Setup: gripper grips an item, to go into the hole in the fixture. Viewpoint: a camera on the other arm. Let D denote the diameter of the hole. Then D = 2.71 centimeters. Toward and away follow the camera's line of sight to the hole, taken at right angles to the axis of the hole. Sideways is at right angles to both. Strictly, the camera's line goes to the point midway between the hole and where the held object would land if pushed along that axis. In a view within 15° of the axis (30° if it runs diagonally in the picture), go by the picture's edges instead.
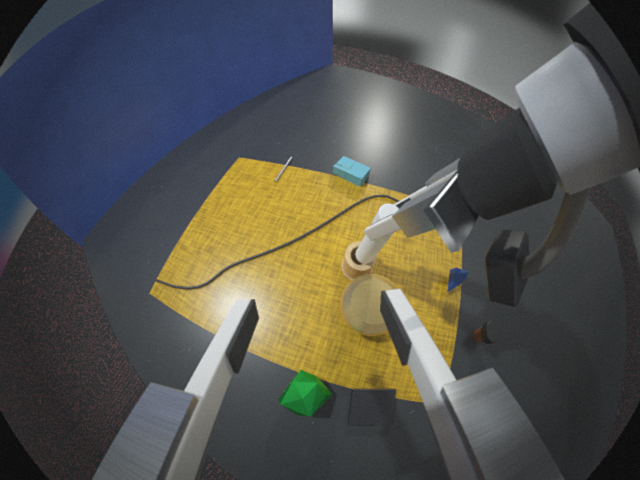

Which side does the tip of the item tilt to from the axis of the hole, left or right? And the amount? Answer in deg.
left, 6°
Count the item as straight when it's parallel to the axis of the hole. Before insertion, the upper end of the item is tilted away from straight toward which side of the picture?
Right
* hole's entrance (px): (361, 255)
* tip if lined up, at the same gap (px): (361, 254)
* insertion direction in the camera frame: [0.02, 0.51, 0.86]
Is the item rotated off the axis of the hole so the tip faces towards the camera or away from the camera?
away
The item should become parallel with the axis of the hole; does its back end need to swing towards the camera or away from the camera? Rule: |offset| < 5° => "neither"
neither
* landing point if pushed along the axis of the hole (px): (364, 255)
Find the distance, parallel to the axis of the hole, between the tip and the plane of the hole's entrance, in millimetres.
Hard to tell at this size: probably 0 to 23 mm. A closer look would help.
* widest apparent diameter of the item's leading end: 15 px
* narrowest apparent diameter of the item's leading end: 14 px
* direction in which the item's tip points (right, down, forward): [-0.07, 0.44, 0.90]
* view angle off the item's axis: 27°
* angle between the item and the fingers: 19°
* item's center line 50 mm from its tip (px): (375, 238)
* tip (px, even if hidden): (364, 255)
